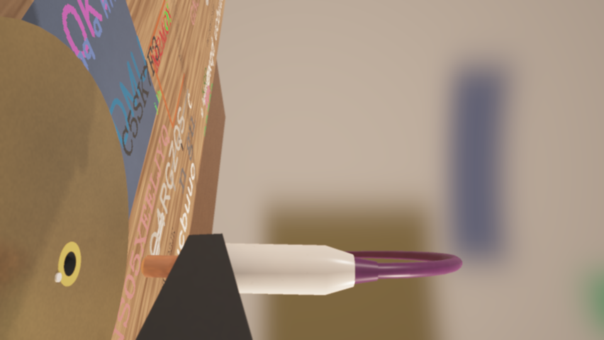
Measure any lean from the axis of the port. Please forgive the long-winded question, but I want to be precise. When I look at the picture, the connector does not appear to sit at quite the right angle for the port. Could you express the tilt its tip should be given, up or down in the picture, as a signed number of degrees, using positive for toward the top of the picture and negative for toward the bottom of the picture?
-2°

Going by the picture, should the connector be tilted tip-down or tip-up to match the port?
tip-down

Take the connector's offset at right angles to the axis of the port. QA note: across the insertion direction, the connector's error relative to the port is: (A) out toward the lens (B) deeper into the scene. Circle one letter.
B

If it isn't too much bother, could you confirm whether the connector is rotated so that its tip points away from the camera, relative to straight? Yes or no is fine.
Yes

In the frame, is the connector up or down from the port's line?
It's down from the line in the frame.
